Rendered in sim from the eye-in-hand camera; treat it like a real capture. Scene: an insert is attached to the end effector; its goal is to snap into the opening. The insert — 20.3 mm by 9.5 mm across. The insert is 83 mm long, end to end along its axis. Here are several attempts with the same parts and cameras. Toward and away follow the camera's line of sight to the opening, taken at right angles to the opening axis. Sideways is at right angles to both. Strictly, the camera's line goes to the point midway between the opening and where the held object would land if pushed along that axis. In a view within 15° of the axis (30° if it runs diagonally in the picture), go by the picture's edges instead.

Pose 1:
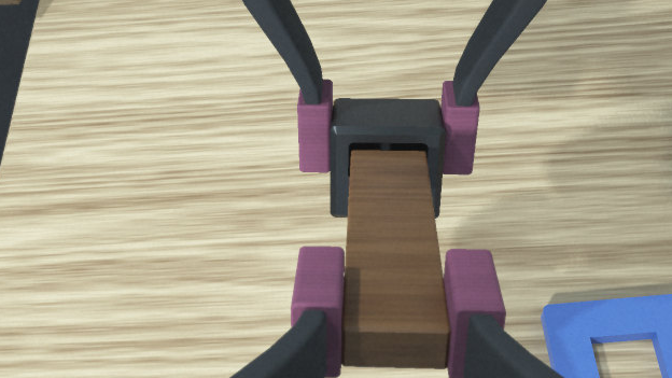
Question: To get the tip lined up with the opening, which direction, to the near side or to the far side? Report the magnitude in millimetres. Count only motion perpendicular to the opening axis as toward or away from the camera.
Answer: 0.0 mm
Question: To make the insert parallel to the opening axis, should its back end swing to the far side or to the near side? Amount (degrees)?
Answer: 0°
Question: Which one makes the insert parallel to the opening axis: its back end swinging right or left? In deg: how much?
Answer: 0°
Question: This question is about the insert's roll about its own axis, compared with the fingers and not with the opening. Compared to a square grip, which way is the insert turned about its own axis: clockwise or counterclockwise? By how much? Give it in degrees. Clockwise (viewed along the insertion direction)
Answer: 0°
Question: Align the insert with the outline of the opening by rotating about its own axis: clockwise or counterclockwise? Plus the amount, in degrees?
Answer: 0°
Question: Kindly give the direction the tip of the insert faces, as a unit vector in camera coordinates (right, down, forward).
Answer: [0.05, -0.52, 0.85]

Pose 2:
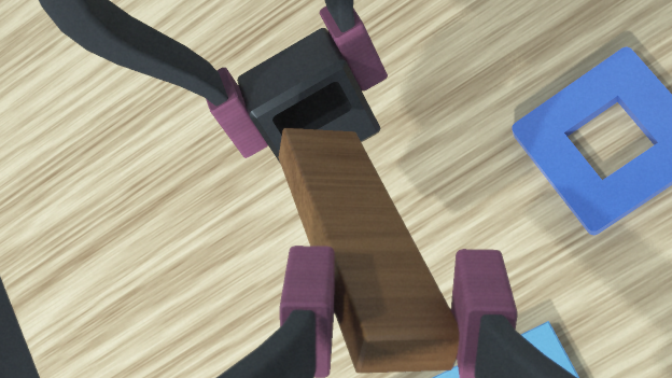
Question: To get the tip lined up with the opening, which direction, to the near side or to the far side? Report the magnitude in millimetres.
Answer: Far side, 3.4 mm
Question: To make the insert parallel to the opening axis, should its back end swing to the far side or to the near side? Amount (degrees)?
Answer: Far side, 3°
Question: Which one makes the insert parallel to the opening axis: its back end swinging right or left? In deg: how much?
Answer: 0°
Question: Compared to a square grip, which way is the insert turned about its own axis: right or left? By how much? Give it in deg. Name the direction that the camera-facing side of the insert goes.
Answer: Right, 11°
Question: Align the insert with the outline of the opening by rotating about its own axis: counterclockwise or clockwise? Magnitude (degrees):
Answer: Counterclockwise, 37°
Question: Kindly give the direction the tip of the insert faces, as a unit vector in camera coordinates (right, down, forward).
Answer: [-0.22, -0.60, 0.77]

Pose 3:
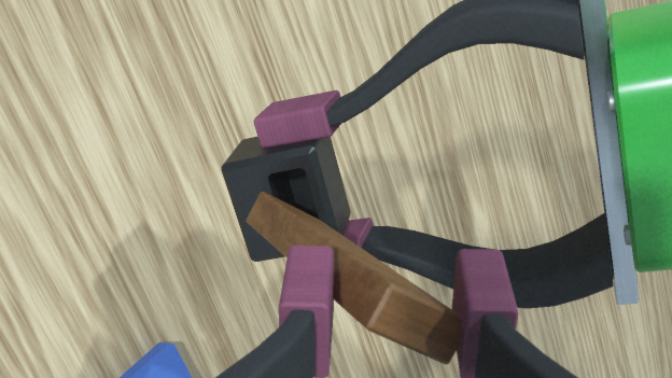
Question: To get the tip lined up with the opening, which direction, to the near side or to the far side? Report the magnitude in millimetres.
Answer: Near side, 1.9 mm
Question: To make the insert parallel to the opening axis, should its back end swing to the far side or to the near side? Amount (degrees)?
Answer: Far side, 22°
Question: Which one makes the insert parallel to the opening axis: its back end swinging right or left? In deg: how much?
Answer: Left, 23°
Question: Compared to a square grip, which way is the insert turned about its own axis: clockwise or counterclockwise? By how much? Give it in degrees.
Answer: Clockwise, 30°
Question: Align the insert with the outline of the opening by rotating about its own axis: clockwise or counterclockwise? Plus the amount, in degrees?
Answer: Clockwise, 44°
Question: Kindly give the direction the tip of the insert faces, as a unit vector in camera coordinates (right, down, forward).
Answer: [-0.35, -0.29, 0.89]

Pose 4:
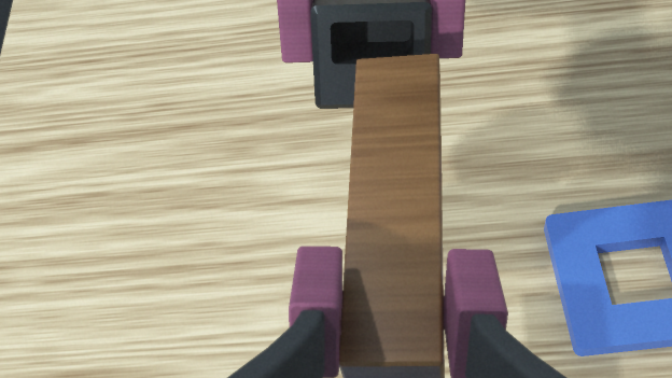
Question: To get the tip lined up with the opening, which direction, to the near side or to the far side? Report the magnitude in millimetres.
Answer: Near side, 2.5 mm
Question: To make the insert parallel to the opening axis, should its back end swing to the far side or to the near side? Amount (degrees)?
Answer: Near side, 27°
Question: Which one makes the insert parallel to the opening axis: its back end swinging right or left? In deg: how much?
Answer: Right, 3°
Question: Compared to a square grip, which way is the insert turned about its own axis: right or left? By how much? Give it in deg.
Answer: Left, 7°
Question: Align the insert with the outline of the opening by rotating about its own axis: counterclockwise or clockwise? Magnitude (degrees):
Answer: Clockwise, 5°
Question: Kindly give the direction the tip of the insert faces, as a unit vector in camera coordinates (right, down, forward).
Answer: [0.07, -0.85, 0.52]

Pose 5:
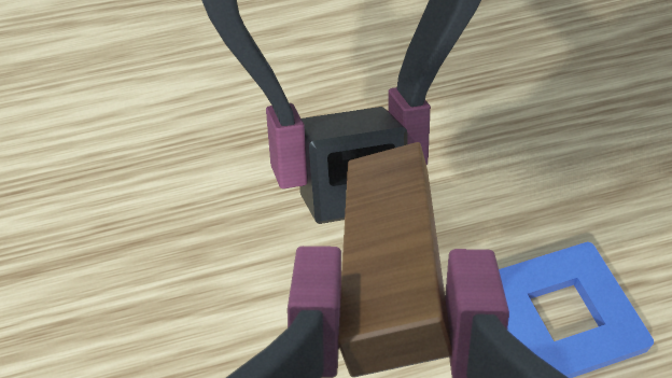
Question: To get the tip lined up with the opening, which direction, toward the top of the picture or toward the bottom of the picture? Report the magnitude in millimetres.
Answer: Down, 10.9 mm
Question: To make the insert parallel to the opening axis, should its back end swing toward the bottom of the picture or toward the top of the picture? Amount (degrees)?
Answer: Up, 3°
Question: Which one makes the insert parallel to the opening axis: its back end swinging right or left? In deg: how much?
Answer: Right, 17°
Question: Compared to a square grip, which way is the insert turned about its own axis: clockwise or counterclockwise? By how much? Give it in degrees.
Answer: Counterclockwise, 17°
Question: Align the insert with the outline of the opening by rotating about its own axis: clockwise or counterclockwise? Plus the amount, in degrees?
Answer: Clockwise, 14°
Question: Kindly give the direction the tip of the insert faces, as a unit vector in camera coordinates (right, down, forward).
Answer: [0.05, -0.52, 0.85]

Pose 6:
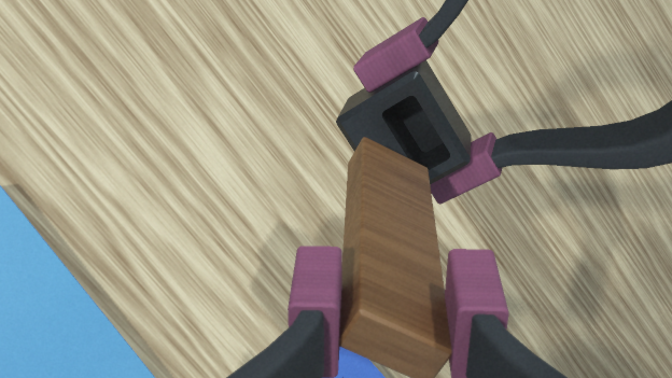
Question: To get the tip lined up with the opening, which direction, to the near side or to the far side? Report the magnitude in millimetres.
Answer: Near side, 4.9 mm
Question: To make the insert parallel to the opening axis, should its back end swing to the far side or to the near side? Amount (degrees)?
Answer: Near side, 3°
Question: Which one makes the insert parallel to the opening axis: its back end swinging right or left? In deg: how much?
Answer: Left, 8°
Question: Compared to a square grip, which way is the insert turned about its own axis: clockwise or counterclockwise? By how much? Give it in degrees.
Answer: Clockwise, 27°
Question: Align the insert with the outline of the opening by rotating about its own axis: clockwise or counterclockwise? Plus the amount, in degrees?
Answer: Clockwise, 29°
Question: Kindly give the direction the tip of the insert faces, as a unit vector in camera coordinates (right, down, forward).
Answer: [0.05, -0.52, 0.85]

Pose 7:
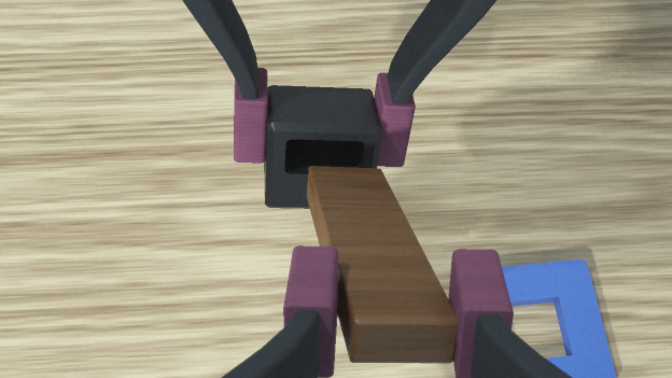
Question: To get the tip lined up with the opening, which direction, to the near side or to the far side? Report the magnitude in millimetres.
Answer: Near side, 4.8 mm
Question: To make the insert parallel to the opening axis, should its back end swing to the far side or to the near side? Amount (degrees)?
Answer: Far side, 12°
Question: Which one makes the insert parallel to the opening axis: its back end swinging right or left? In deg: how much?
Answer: Left, 4°
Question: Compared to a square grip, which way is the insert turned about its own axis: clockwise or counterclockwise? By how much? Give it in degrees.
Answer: Clockwise, 5°
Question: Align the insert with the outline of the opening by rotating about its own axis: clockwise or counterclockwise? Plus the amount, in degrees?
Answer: Counterclockwise, 2°
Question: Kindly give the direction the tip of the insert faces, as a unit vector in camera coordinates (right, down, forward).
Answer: [-0.11, -0.45, 0.88]

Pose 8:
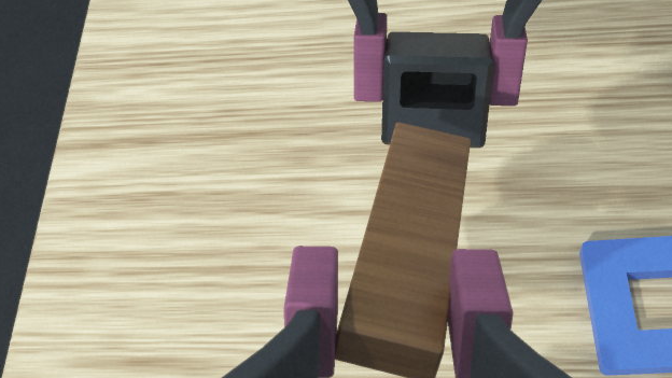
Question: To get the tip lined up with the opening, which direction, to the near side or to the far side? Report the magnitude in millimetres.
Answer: Near side, 4.0 mm
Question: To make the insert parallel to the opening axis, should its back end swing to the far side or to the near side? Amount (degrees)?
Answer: Near side, 3°
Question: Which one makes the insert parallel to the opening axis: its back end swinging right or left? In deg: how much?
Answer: Right, 6°
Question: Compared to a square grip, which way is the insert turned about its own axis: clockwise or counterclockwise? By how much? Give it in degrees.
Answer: Clockwise, 9°
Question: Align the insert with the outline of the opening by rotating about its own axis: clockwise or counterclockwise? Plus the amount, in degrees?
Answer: Counterclockwise, 9°
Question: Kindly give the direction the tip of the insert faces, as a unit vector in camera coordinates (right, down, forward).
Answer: [0.20, -0.60, 0.77]
